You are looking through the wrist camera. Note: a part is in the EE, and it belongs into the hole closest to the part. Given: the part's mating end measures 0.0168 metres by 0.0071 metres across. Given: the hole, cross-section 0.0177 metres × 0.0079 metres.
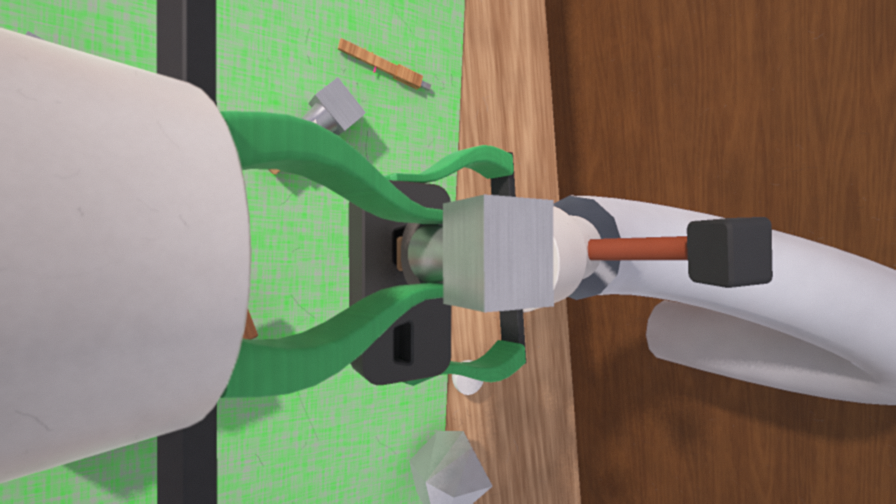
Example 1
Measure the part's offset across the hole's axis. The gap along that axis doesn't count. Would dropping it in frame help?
No
